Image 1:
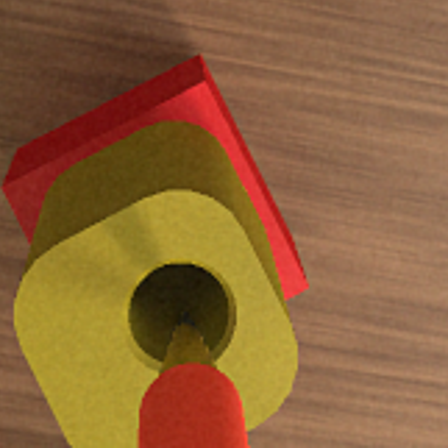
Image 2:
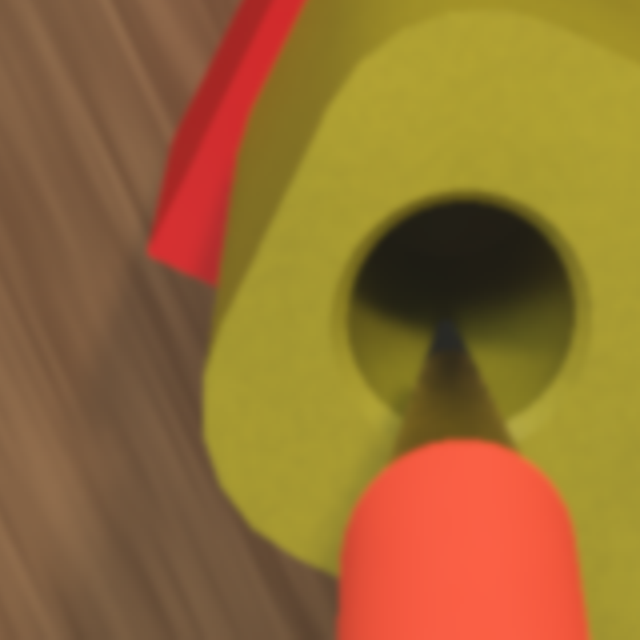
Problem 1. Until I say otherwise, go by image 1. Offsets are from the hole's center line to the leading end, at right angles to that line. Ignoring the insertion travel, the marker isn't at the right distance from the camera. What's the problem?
It's too close to the camera.
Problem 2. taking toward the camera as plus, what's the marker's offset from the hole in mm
+0.7 mm
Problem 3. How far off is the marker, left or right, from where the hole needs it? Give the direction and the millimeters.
0.8 mm right
